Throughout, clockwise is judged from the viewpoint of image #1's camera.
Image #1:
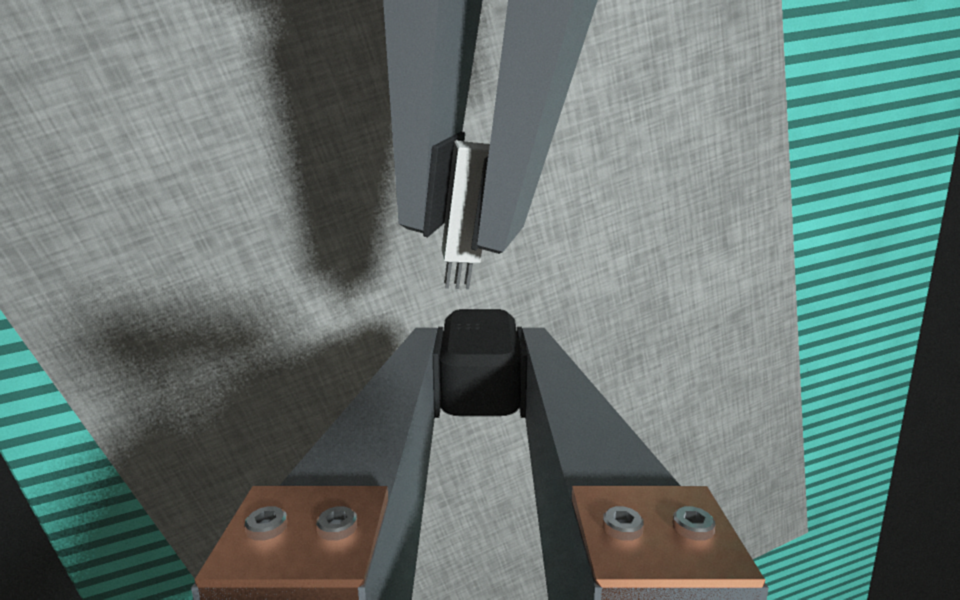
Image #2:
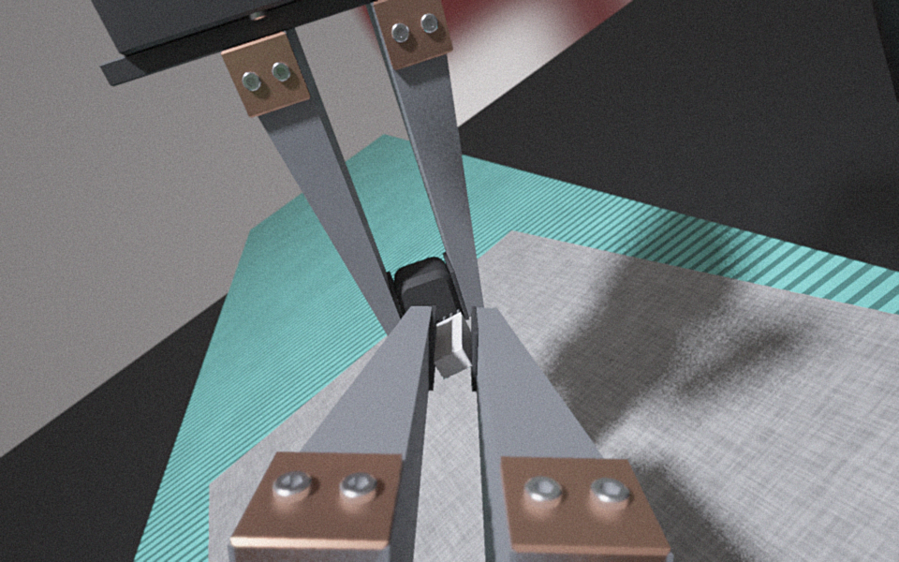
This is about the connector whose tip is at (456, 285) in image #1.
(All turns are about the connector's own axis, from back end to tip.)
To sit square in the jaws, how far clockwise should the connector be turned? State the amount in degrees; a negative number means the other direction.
29
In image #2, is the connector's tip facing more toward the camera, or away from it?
Away
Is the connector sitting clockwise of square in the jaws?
No
